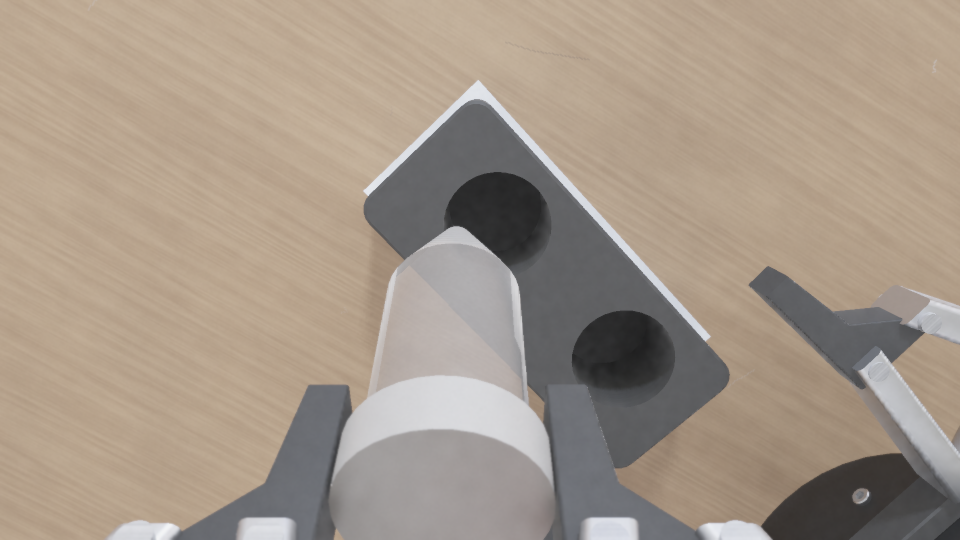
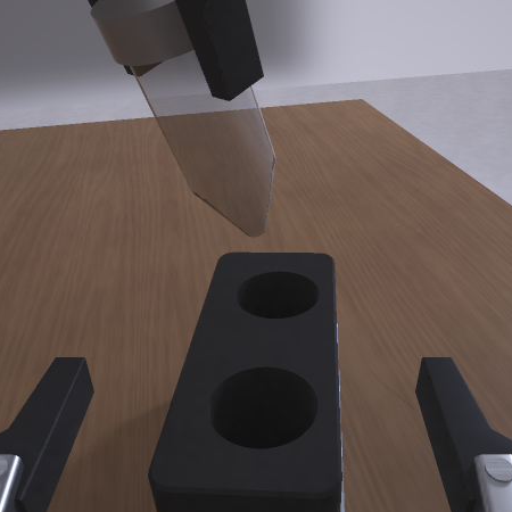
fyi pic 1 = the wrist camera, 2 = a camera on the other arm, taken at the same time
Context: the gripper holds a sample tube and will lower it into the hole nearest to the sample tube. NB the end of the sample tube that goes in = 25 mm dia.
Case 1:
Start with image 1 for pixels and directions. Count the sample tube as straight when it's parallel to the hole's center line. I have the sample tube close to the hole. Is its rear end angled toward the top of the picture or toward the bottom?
Bottom
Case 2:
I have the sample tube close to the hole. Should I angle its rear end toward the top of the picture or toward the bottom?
Top
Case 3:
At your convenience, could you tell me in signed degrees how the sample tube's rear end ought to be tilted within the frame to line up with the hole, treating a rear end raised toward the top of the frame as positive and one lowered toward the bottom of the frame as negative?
+19.4°
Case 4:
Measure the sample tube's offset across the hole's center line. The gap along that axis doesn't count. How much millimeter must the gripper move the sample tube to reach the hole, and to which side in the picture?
9.1 mm to the right
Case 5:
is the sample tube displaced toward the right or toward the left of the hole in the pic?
toward the left
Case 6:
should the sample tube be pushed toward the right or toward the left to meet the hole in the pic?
toward the right
